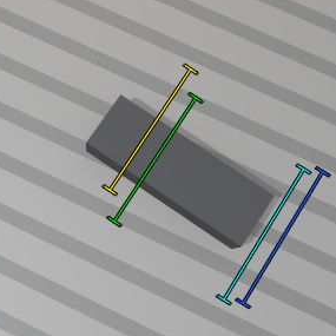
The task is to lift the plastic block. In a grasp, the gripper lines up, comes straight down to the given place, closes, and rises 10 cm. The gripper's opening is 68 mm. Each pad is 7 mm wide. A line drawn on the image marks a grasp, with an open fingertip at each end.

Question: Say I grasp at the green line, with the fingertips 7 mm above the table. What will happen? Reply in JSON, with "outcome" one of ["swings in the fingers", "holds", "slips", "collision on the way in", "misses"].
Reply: {"outcome": "holds"}
